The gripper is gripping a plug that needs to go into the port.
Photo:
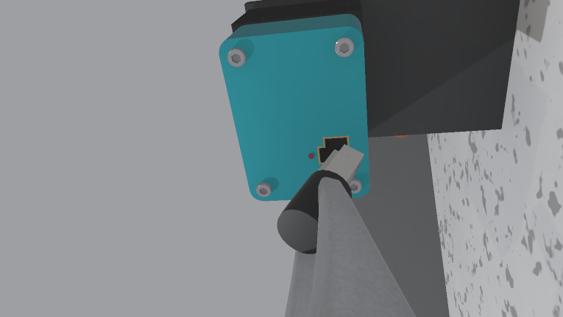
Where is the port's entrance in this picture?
[337, 154]
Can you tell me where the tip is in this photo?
[348, 163]
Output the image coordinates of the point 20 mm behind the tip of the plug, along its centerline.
[322, 200]
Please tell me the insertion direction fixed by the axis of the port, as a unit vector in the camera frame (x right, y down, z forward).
[0.10, -0.49, 0.86]
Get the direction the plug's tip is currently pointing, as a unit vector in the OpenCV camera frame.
[0.44, -0.48, 0.76]
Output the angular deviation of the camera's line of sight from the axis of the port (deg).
30
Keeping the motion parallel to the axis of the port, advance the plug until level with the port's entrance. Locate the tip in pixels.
[348, 147]
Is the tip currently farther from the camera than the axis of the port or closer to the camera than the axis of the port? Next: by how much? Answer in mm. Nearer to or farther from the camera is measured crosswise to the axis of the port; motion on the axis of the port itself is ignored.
2.6 mm closer
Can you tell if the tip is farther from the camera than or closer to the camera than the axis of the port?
closer
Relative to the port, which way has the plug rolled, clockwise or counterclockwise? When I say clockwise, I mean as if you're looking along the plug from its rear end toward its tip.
clockwise
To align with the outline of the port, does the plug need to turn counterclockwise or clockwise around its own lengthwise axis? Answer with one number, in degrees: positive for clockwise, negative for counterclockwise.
-24
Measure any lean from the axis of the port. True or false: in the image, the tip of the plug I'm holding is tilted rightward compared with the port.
True
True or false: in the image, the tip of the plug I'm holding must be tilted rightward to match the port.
False
